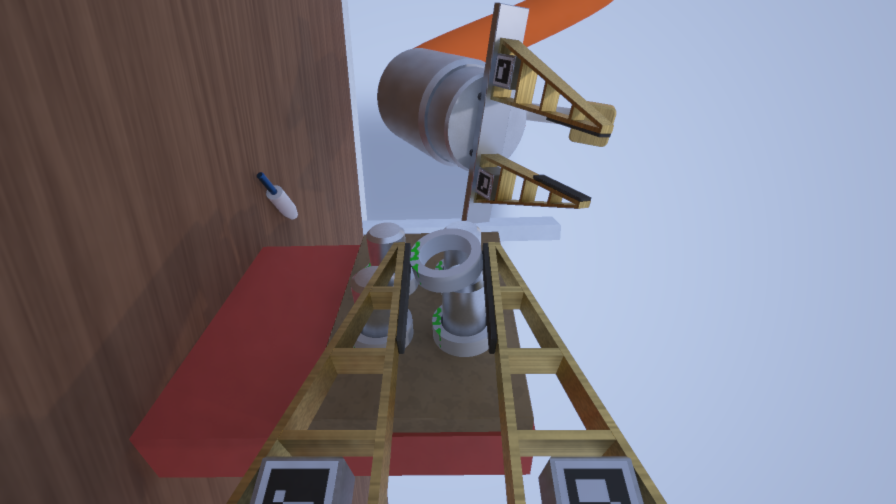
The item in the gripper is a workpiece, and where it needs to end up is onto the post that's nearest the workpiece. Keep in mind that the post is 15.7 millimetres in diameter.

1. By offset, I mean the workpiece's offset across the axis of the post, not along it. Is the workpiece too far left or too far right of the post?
left
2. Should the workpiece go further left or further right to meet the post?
right
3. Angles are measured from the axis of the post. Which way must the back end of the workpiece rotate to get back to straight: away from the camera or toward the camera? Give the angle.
Away from the camera, 7.9°
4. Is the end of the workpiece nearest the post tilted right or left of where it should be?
right
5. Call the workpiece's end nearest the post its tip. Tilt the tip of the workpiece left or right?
Left
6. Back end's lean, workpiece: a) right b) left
b
